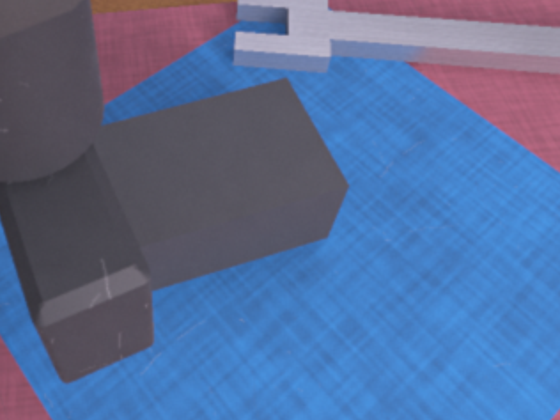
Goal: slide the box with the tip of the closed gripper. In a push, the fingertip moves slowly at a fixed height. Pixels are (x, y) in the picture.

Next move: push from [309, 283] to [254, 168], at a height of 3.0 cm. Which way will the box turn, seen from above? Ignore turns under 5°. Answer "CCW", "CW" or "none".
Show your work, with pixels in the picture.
In the picture, it goes mostly up.
The center of mass is at [206, 186]. Projected to the push's height, it's at [206, 181].
The push's line passes right of the center of mass.
Pushing up, right of the center of mass, turns it counterclockwise.
Answer: CCW
